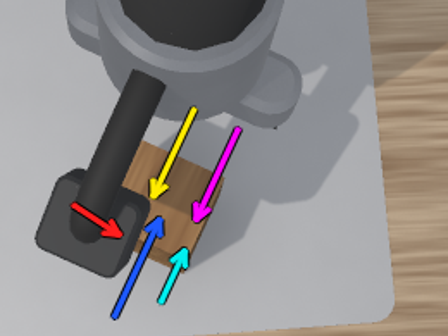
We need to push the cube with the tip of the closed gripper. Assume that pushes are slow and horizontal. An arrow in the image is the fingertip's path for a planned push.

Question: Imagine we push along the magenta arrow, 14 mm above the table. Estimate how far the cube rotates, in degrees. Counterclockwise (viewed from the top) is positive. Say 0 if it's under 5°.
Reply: -27

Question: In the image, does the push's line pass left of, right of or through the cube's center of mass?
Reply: Right of it

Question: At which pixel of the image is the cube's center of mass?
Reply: (162, 208)

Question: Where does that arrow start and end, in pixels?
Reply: From (238, 129) to (196, 219)
